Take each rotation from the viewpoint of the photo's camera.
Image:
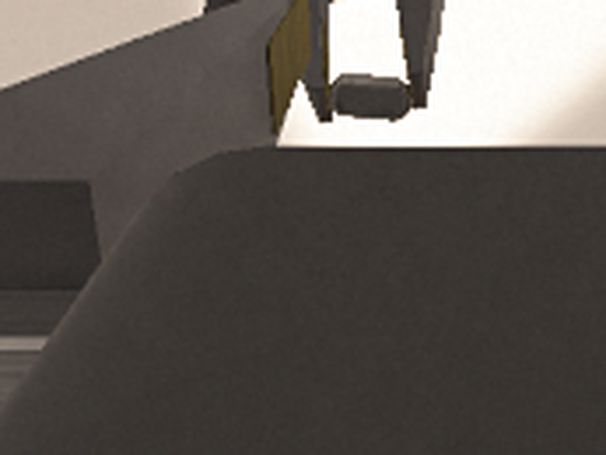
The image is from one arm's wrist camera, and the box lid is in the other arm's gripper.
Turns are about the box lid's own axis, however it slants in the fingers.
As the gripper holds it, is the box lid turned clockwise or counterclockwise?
Clockwise
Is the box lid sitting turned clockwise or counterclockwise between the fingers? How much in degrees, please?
Clockwise, 15°
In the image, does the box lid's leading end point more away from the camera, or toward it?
Toward
